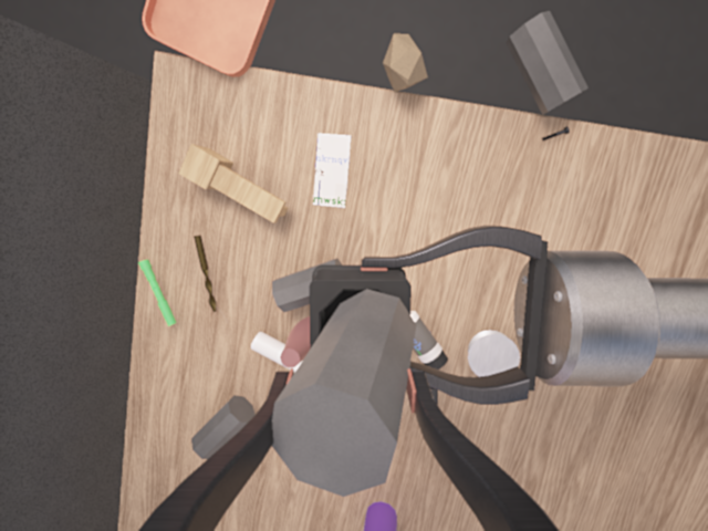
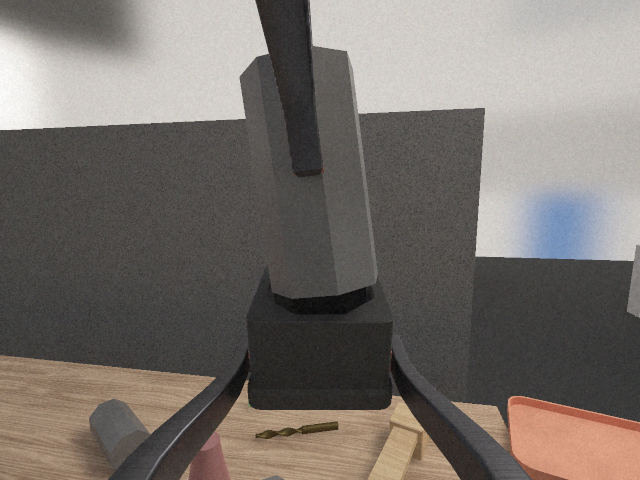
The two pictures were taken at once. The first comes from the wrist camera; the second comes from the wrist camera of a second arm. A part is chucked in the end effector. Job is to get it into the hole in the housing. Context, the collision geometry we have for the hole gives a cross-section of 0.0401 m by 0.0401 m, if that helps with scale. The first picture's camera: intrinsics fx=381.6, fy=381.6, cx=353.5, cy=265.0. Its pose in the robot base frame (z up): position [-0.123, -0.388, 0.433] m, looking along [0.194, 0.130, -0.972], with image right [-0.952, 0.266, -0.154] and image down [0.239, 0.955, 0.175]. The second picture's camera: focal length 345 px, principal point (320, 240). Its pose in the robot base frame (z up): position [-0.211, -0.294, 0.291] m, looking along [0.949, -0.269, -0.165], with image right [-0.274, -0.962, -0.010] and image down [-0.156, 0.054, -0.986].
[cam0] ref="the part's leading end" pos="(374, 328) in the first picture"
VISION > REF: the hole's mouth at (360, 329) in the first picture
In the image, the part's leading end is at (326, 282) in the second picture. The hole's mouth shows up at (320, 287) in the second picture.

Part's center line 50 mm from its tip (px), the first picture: (351, 388)
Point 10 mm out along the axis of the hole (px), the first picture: (360, 336)
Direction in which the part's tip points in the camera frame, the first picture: [0.22, -0.29, 0.93]
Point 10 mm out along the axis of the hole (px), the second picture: (320, 264)
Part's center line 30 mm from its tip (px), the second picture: (315, 204)
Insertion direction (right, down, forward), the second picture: [0.00, 0.95, 0.32]
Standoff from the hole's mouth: 5.4 mm
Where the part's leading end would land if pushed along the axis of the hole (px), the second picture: (326, 295)
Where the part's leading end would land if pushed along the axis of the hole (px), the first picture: (373, 324)

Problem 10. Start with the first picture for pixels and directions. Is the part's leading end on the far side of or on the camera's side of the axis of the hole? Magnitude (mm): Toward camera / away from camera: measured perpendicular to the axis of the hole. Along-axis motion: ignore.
Camera's side, 1.5 mm

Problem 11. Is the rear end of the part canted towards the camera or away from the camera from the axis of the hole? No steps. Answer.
Away
